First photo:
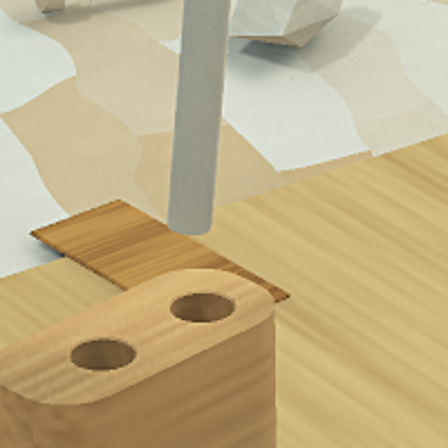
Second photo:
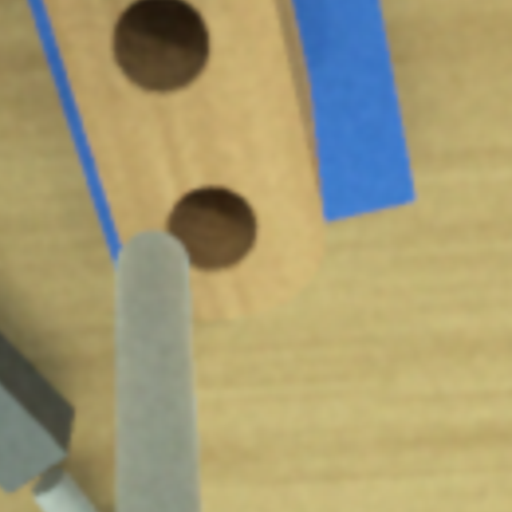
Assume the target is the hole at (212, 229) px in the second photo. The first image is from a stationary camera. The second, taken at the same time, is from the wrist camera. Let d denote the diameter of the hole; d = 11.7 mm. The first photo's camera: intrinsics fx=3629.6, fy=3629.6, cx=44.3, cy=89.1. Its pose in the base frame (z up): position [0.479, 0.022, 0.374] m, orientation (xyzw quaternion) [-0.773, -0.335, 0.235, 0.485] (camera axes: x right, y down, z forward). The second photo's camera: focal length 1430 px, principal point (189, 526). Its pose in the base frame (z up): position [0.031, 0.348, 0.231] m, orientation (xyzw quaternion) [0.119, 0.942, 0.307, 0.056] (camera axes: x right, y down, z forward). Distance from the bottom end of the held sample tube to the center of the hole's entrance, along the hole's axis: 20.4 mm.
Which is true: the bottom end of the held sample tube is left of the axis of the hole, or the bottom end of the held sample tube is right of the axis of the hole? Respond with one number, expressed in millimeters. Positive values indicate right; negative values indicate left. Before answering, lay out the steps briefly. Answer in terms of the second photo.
Tip at (152, 257), hole at (212, 229)
Gap along the axis ≈ 20.4 mm
Pushed straight in, it lands at (161, 187)
Its miss has a component of 54.0 px left
Scale that way ≈ 7.77 px/mm
Offset = 54.0 / 7.77 = 6.9 mm
Answer: -6.9
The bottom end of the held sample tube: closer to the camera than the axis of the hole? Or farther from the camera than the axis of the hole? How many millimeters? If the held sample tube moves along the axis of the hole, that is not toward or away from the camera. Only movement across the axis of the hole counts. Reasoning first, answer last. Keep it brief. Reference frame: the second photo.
The second photo: tip at (152, 257), hole at (212, 229)
The first photo: tip at (189, 227), hole at (202, 306)
Let g be the gap along the axis, d the offset away from the second photo's camera, and s the offset to the right in the second photo
s ≈ -7.0 mm
In the second photo it looks 3.5 mm out along the axis: 0.42 g + 0.91 d + 0.04 s = 3.5
In the first photo it looks 14.0 mm out along the axis: 0.88 g + 0.19 d + 0.43 s = 14.0
Solving: g = 20.5 mm, d = -5.3 mm
Answer: Closer, 5.3 mm
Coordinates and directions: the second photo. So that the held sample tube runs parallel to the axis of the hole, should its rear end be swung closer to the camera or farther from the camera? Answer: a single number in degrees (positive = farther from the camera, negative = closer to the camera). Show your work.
If it were straight, the held sample tube would be seen about 26° from end-on
It's seen about 34° from end-on
Its rear end leans 34 - 26 = 8° farther from the camera, so its tip points closer to the camera
Answer: -8
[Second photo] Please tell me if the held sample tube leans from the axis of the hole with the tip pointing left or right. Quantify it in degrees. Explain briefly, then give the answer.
Tip at (152, 257)
30 mm back along its center line: (156, 427)
If it were straight, that would be at (136, 391)
The difference has a component of 23.1 px right
At about 9.99 px/mm, that's 23.1 / 9.99 = 2.3 mm
Its rear end leans asin(2.3 / 30) = 4° that way, so its tip points left
Answer: Left, 4 degrees
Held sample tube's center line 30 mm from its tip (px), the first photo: (202, 67)
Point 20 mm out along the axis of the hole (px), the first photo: (199, 208)
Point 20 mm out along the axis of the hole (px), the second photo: (208, 301)
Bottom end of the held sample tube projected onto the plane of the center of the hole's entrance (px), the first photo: (191, 328)
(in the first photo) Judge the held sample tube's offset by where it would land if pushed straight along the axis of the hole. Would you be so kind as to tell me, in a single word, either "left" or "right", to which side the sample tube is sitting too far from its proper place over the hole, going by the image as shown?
left
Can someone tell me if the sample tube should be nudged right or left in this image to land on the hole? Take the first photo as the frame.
It should be nudged right.
